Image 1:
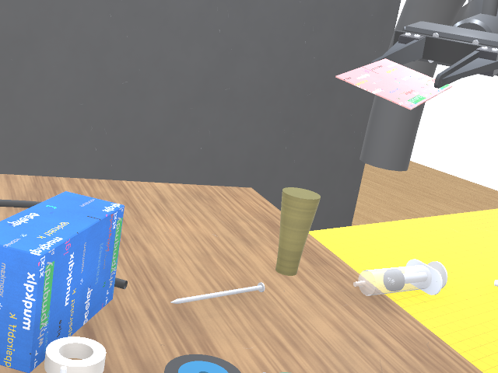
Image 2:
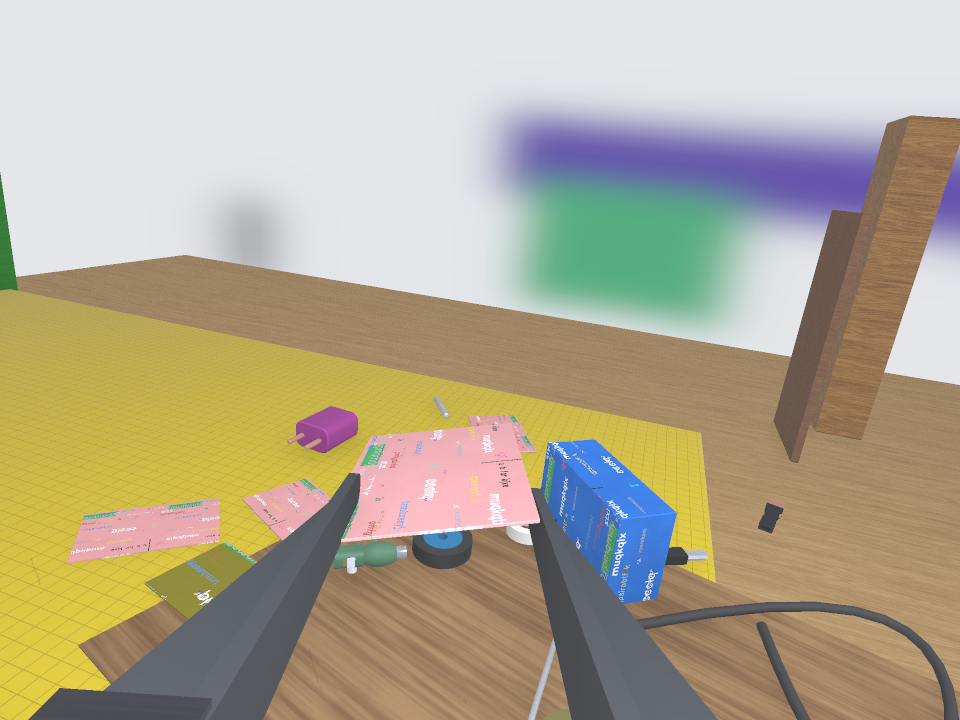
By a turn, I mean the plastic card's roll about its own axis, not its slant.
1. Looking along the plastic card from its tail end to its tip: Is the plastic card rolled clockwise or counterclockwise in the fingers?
Counterclockwise
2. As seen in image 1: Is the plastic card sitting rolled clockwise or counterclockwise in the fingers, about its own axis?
Clockwise
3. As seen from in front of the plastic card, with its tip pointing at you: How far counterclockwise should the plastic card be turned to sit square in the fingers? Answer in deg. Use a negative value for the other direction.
11
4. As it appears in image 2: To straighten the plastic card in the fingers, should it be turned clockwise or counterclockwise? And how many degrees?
Clockwise, 11°
